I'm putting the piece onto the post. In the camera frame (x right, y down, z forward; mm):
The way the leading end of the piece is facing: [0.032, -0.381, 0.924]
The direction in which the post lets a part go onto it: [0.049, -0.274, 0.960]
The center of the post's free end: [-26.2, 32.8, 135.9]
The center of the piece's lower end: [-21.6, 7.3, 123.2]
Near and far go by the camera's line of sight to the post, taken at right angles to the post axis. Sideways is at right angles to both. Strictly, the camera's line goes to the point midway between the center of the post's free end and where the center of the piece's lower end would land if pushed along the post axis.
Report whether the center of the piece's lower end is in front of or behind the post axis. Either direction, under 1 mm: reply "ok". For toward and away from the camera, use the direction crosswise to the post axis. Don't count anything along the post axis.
In front
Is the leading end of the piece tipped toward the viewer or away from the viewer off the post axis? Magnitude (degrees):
5° toward
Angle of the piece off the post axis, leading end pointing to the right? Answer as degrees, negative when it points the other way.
-4
